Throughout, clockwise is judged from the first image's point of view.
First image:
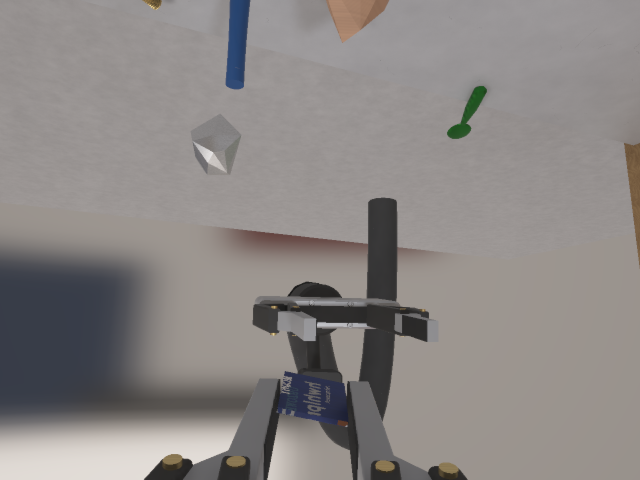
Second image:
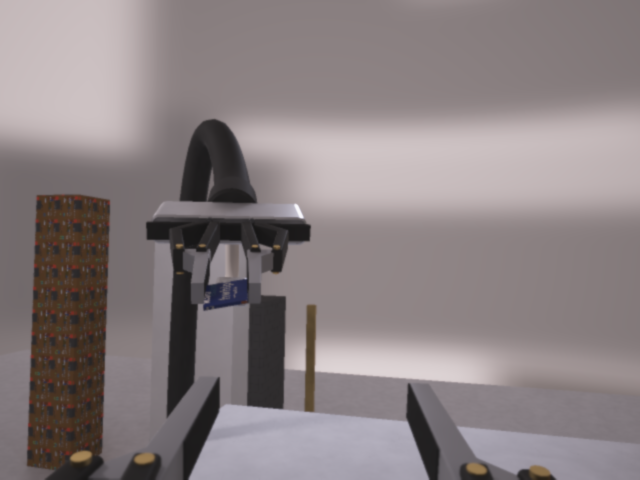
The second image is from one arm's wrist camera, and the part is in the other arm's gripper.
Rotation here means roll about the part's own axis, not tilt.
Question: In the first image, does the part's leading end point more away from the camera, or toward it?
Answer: away

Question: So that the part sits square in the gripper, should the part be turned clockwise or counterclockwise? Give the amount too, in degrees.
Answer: counterclockwise, 10.2°
